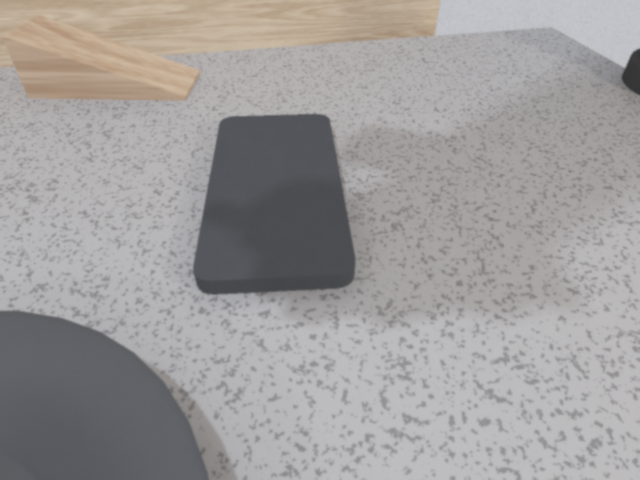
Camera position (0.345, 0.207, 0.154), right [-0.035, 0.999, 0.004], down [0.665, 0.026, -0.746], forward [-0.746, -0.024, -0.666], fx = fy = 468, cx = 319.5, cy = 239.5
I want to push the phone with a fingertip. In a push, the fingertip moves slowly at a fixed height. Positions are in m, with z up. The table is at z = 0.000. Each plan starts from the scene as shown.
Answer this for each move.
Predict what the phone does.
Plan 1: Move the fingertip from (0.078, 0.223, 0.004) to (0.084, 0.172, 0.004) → It slides, and turns counterclockwise by about 25° (seen from above).
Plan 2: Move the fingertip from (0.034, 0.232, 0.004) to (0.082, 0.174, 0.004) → It slides, and turns counterclockwise by about 20° (seen from above).
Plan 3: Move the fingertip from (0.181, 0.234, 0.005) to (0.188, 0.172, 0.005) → It slides, and turns clockwise by about 30° (seen from above).
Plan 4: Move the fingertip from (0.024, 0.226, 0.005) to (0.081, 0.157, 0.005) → It slides, and turns counterclockwise by about 20° (seen from above).
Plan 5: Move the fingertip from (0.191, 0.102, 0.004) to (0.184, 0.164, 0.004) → It slides, and turns counterclockwise by about 20° (seen from above).
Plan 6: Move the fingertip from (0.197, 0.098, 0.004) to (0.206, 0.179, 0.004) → It slides, and turns counterclockwise by about 25° (seen from above).
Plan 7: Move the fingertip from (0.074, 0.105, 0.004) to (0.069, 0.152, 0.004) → It slides, and turns clockwise by about 15° (seen from above).
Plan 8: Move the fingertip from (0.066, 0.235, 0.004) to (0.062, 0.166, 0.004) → It slides, and turns counterclockwise by about 25° (seen from above).
